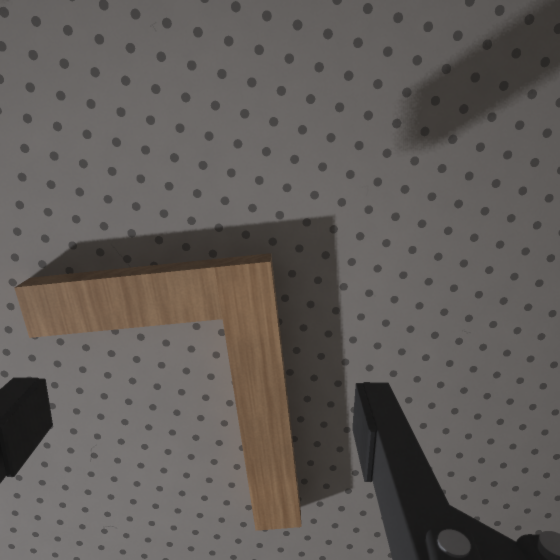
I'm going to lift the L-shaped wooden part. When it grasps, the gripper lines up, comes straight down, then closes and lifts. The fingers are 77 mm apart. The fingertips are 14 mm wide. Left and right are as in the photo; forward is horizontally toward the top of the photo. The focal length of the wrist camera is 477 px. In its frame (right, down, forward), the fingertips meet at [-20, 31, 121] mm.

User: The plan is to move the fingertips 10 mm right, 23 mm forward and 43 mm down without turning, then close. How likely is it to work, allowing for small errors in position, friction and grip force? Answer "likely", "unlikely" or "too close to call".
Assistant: unlikely
